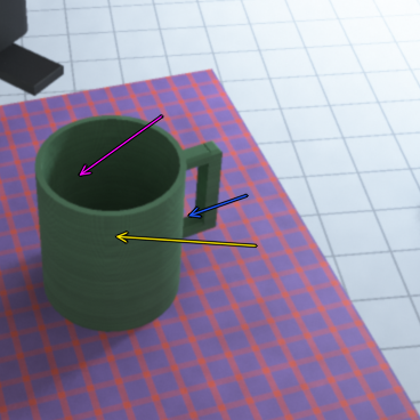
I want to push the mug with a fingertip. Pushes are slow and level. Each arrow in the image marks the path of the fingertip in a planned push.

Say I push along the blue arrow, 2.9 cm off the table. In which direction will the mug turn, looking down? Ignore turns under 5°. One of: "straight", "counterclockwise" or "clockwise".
straight
